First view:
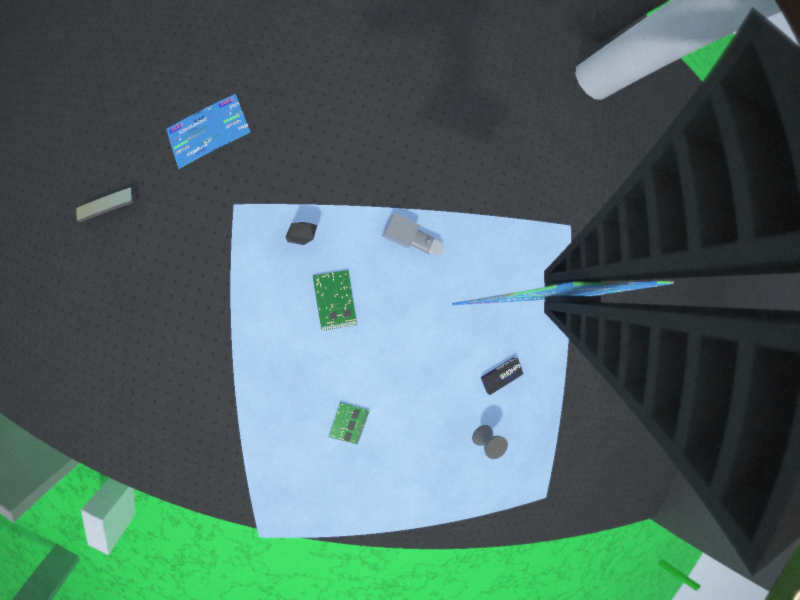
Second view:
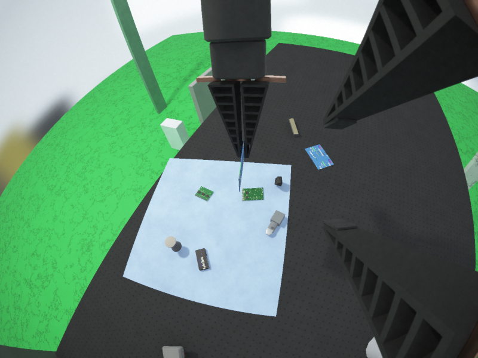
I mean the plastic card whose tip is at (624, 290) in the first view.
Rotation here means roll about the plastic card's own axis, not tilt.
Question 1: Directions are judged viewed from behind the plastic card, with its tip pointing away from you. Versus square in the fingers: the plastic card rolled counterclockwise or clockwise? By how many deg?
counterclockwise, 7°
